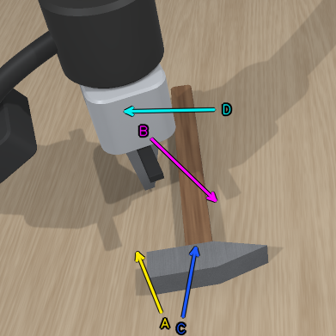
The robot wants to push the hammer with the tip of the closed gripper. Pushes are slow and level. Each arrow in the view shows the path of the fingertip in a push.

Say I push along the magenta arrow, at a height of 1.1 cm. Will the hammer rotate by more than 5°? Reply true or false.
true
